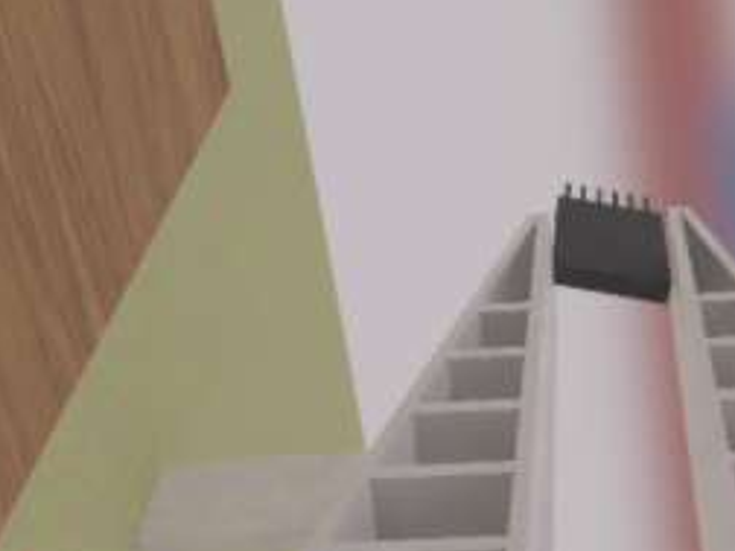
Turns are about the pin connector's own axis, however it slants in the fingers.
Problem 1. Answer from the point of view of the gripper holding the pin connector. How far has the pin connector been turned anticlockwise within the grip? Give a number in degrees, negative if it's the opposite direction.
-15
